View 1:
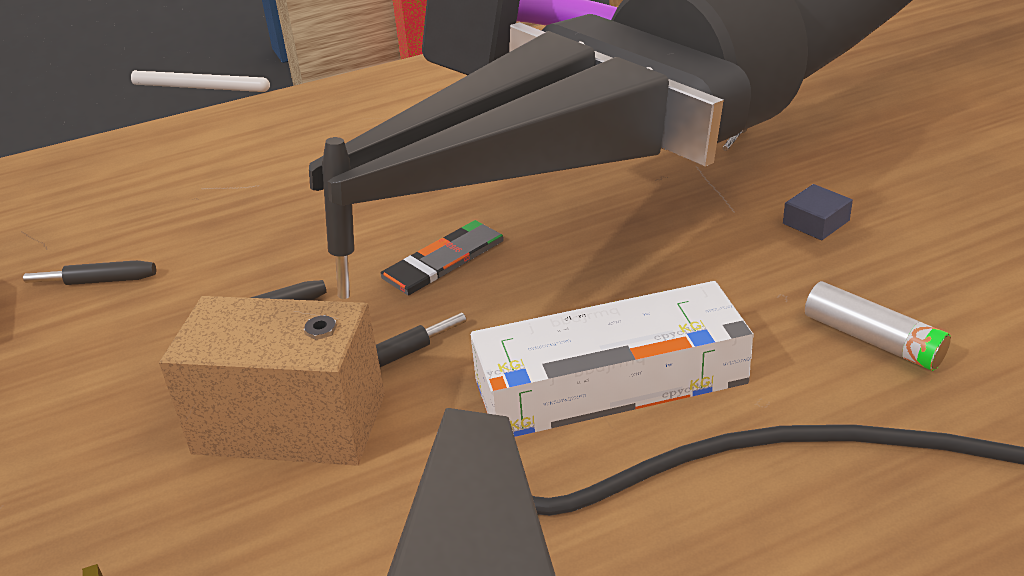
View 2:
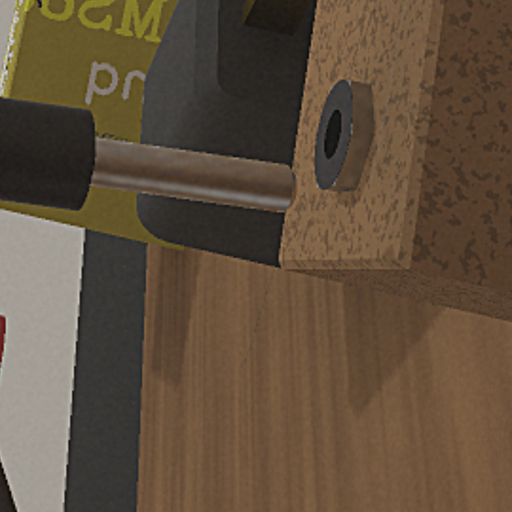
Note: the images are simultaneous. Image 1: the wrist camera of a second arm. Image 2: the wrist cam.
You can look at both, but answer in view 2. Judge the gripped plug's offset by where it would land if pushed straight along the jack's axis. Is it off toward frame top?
No
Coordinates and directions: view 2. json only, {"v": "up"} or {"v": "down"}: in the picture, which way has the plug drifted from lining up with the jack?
{"v": "down"}
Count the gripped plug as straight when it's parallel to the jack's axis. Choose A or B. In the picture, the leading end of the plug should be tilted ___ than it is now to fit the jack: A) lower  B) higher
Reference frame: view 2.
A
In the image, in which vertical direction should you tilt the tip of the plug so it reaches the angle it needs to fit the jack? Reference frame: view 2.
Down
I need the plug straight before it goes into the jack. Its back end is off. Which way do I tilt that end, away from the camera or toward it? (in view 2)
Away from the camera.
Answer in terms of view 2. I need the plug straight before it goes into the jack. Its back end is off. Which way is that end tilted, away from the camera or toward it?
Toward the camera.
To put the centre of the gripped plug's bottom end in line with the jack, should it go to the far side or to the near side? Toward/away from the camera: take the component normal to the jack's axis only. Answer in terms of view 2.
far side
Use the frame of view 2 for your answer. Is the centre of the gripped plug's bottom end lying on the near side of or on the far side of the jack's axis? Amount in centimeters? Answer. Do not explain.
0.93 cm to the near side
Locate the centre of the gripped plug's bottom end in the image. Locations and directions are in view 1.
[343, 297]
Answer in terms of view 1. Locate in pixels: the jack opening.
[319, 325]
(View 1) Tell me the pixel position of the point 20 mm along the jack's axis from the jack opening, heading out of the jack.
[308, 275]
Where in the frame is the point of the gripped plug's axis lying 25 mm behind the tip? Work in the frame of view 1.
[340, 230]
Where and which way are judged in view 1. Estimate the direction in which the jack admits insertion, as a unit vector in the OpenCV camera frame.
[0.07, 0.80, 0.59]
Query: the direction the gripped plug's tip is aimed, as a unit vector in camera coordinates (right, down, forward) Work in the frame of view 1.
[-0.04, 0.84, 0.53]
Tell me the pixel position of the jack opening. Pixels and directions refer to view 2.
[333, 134]
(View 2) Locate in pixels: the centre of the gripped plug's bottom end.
[290, 189]
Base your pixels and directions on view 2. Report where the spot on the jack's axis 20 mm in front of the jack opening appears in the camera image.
[115, 85]
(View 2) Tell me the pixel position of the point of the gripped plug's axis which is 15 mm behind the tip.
[117, 164]
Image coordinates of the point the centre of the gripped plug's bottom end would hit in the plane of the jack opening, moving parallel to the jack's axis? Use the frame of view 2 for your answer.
[353, 203]
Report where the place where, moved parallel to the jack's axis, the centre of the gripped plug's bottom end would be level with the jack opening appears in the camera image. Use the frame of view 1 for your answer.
[346, 310]
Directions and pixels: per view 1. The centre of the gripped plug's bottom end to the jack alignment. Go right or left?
left
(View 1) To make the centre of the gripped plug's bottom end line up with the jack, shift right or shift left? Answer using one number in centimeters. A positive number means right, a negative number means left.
-0.95
